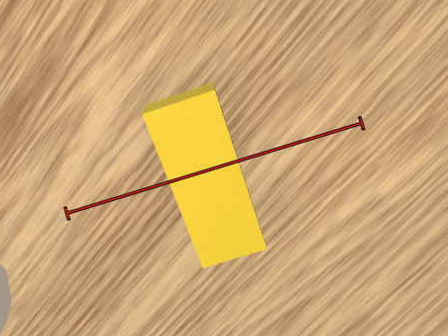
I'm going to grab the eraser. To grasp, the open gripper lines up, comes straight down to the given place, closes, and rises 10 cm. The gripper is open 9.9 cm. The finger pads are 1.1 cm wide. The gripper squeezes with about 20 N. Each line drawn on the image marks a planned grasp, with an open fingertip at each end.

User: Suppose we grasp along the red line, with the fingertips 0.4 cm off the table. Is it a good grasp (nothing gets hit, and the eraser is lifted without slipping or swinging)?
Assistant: Yes.
